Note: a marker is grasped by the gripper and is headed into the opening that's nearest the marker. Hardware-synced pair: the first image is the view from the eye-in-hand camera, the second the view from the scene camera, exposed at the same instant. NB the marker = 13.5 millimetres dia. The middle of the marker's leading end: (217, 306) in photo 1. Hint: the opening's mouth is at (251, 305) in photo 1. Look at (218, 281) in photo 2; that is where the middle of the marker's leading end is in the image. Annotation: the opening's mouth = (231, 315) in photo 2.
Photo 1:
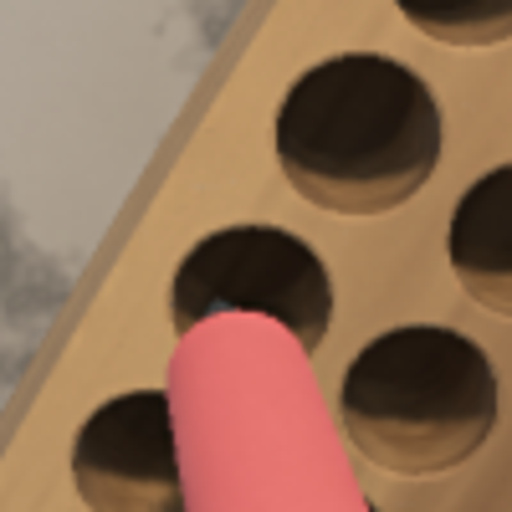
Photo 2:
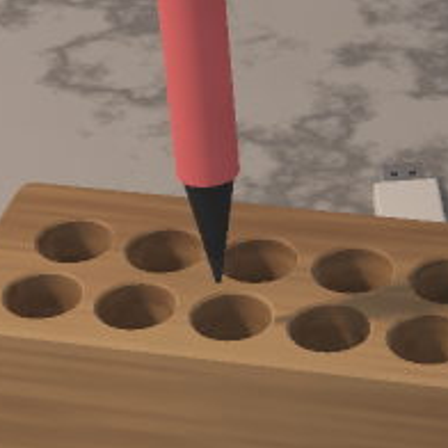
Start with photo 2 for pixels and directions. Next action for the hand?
Tilt the marker's tail end 5° closer to the camera, pivoting on its leading end. Shift the marker 2.4 mm right and 4.4 mm farther from the camera. Then guide it straight in.
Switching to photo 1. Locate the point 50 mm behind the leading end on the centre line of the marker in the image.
(262, 468)
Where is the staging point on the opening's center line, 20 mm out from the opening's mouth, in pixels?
(253, 357)
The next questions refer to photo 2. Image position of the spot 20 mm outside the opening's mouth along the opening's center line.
(226, 238)
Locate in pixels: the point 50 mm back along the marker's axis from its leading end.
(197, 62)
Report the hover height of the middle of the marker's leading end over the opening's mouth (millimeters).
12.1 mm
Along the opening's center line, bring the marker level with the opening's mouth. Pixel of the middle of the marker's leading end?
(221, 327)
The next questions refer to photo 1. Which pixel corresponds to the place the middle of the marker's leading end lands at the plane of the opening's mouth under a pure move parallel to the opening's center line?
(218, 278)
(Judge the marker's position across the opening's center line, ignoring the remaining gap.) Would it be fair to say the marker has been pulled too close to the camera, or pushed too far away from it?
pulled
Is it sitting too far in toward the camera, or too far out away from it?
Too far in toward the camera
